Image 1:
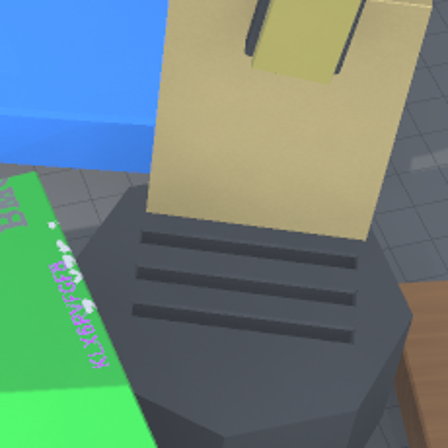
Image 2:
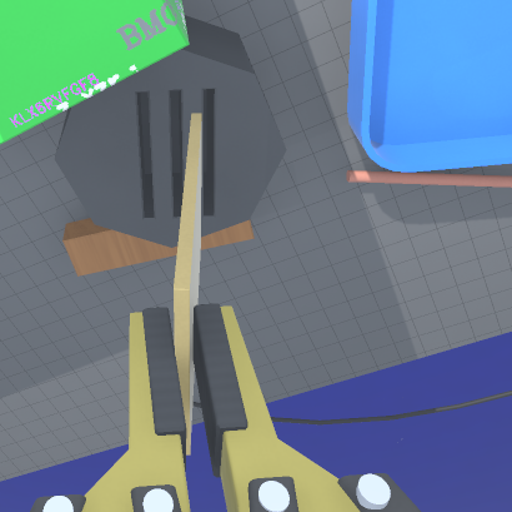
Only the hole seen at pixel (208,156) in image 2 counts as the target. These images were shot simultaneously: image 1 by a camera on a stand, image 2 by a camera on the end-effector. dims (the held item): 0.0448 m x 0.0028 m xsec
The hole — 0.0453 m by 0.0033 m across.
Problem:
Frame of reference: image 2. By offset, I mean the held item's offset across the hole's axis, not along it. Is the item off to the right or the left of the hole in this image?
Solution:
The left

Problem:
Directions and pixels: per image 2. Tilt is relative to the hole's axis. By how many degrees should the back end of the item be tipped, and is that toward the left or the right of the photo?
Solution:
6°, toward the right.
